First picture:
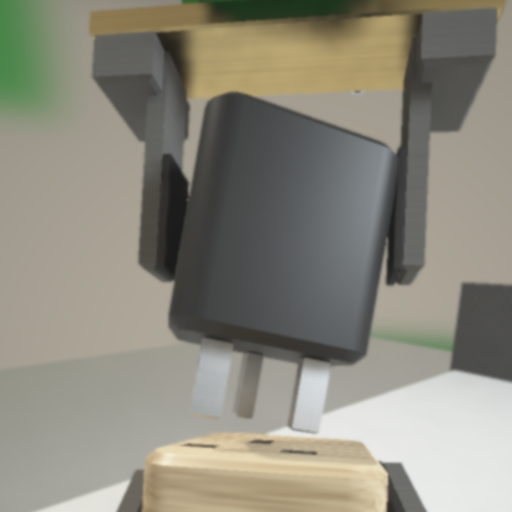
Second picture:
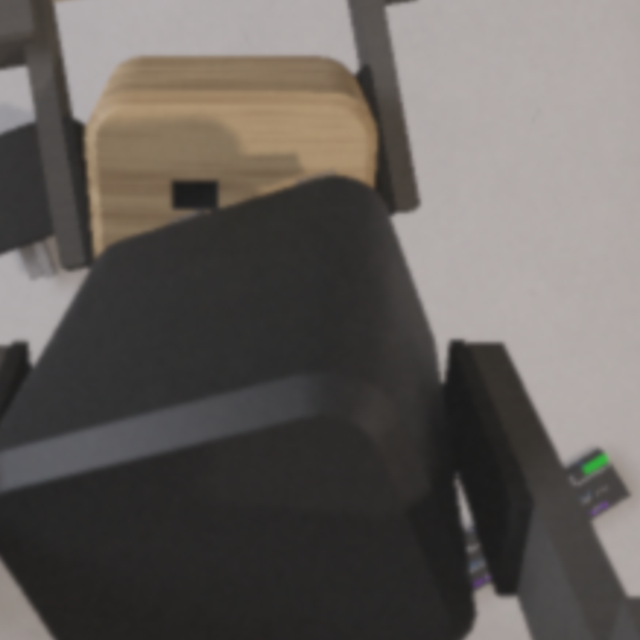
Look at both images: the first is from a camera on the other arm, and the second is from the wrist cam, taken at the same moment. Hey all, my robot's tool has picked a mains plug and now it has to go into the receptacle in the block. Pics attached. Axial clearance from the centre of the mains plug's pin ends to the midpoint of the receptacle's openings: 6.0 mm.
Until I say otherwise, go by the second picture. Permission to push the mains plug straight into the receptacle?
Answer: Not yet. Swing the mains plug's tail end 7° right, pivoting on its tip. Turn it 22° clockwise, as seen from its tail end. Move the mains plug 2.4 mm left and 1.5 mm to the far side. Then slide it straight in.
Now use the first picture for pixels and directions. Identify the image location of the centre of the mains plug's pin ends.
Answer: [247, 419]
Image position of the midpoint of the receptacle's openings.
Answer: [256, 444]
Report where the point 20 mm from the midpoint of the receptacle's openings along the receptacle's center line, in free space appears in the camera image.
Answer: [260, 362]
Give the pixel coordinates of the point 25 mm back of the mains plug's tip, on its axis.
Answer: [265, 316]
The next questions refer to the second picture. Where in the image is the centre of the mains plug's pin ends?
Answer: [275, 254]
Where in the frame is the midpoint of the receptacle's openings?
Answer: [260, 245]
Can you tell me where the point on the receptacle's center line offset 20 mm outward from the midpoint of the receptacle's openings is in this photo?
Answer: [263, 309]
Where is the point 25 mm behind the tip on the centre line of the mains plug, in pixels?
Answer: [259, 341]
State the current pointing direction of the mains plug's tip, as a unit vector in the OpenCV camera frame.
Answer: [0.10, -0.41, 0.91]
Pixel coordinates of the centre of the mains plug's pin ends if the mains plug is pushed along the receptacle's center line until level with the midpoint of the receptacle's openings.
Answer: [274, 236]
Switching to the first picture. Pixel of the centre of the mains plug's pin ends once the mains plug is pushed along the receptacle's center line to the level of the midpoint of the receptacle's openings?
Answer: [246, 444]
